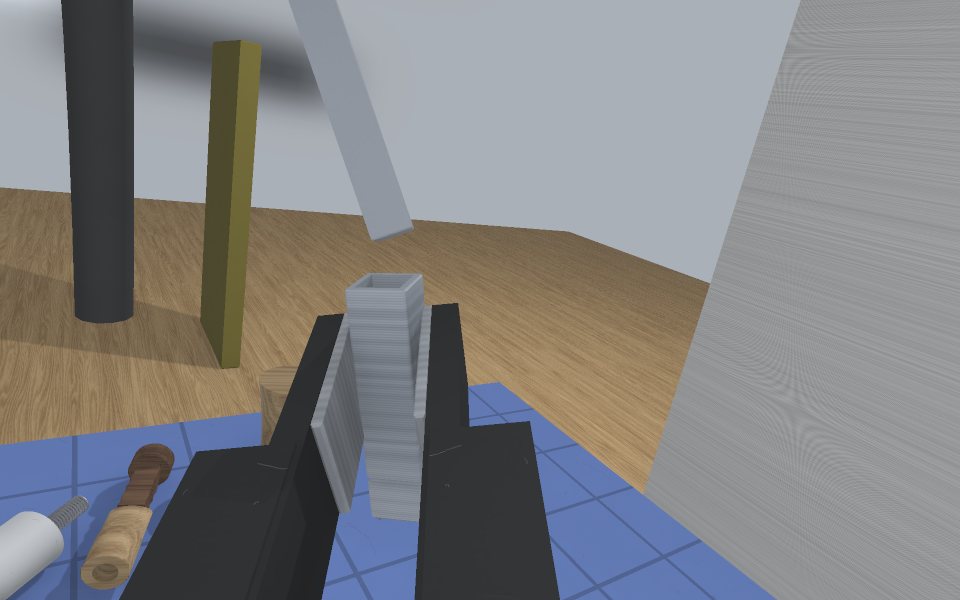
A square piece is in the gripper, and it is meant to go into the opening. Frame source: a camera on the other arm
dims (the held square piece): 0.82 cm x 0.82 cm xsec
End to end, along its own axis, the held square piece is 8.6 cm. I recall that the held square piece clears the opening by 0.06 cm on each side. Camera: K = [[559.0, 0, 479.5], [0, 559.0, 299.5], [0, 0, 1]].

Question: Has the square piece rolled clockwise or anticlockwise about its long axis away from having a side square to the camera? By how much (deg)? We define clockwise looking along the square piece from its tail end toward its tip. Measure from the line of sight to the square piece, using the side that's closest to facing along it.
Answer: clockwise, 4°
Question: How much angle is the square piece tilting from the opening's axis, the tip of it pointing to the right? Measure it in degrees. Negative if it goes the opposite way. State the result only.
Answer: +14
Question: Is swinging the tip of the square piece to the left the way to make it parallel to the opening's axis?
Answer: yes
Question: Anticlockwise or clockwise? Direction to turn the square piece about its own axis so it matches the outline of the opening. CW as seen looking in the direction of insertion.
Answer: clockwise
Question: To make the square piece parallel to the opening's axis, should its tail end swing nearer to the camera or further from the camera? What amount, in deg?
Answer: nearer, 16°
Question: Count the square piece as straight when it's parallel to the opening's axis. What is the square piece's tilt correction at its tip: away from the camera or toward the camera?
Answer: The tip needs 16° away from the camera.
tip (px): (393, 235)
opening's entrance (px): (384, 281)
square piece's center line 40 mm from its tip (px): (326, 38)
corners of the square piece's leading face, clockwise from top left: (371, 241), (412, 227), (414, 230), (376, 242)
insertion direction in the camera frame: [0.04, 0.95, 0.31]
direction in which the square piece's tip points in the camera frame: [0.31, 0.95, 0.08]
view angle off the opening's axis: 74°
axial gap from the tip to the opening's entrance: 9.4 mm
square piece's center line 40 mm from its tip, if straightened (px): (374, 13)
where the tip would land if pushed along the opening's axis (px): (397, 280)
